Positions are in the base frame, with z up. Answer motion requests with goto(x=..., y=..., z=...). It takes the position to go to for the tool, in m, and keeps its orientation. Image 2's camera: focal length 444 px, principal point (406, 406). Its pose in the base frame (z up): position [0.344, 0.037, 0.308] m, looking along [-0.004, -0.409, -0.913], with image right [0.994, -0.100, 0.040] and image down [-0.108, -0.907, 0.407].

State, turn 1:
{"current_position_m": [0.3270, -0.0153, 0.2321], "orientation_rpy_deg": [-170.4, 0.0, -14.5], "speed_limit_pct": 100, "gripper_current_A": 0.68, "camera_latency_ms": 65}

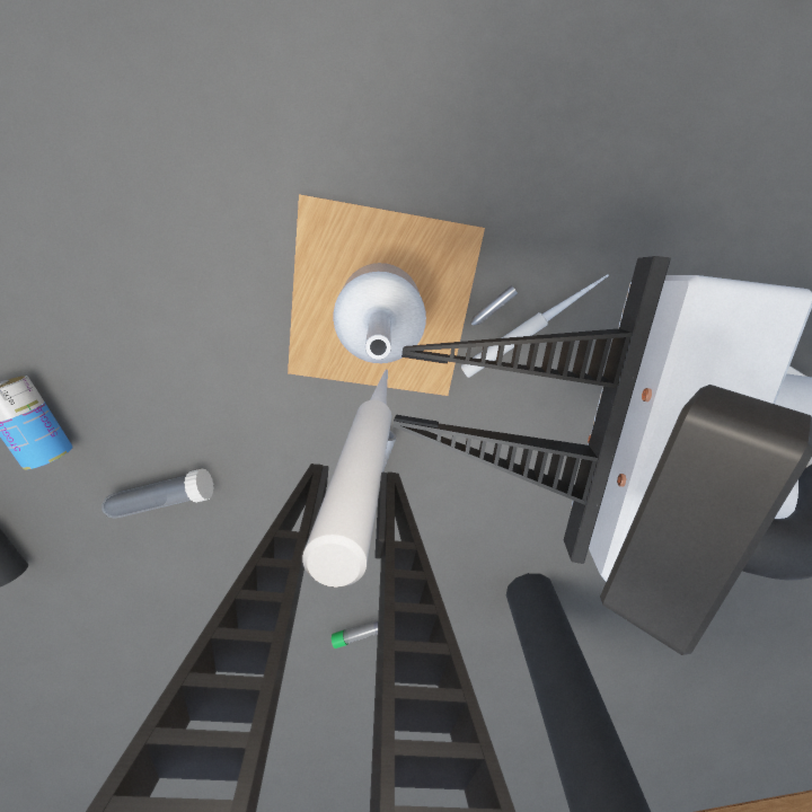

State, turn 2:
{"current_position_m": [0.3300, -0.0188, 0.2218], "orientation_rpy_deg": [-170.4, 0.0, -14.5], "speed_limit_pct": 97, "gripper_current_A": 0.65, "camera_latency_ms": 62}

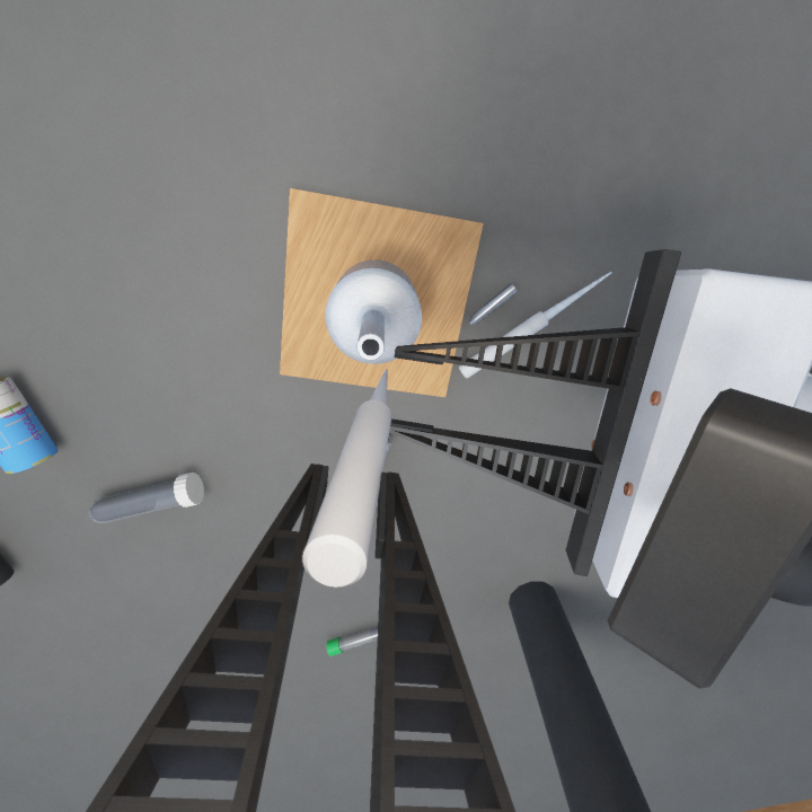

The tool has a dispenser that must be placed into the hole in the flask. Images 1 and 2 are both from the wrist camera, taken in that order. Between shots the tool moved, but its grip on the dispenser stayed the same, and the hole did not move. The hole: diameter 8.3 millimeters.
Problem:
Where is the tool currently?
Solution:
[0.3300, -0.0188, 0.2218]
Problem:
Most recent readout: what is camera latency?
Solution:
62 ms
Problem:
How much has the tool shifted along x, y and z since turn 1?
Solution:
[0.0030, -0.0035, -0.0103]
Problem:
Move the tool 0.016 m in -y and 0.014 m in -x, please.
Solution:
goto(x=0.3160, y=-0.0348, z=0.2218)
